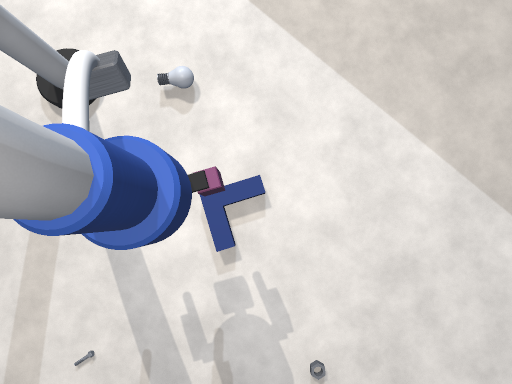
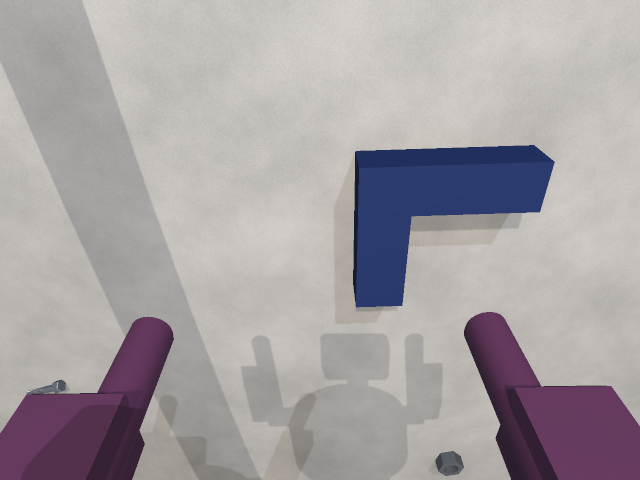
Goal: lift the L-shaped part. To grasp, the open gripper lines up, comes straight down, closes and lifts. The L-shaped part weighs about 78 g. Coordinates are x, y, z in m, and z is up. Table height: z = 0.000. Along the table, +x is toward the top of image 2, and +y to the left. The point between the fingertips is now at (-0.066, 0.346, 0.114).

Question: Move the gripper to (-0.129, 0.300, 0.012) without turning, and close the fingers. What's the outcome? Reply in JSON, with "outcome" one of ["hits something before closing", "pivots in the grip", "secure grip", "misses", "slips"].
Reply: {"outcome": "secure grip"}
